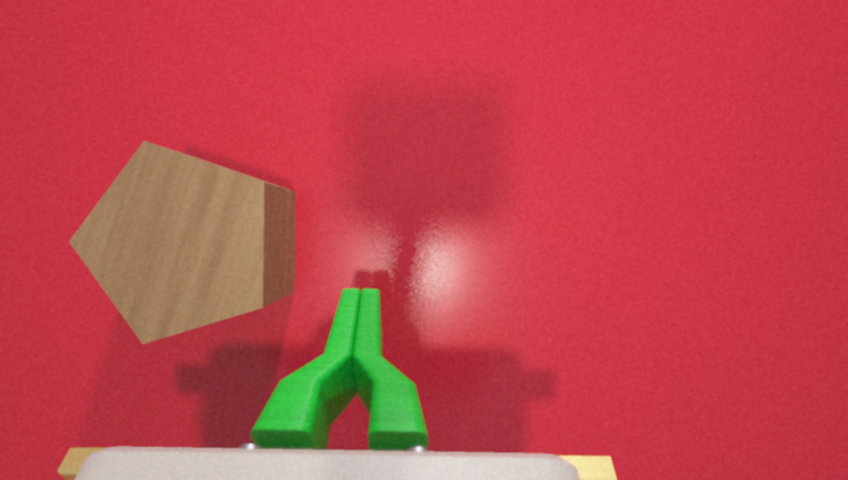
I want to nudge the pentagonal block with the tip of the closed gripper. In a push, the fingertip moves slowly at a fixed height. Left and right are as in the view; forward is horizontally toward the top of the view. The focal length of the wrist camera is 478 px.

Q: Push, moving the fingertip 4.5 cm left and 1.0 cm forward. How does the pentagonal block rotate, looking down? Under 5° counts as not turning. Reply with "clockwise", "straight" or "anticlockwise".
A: clockwise

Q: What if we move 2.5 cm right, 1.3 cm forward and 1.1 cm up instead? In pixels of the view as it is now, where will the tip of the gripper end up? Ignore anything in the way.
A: (449, 273)

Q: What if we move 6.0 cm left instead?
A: (161, 312)

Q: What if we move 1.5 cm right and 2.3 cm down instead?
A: (413, 301)

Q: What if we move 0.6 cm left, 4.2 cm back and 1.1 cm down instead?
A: (350, 434)
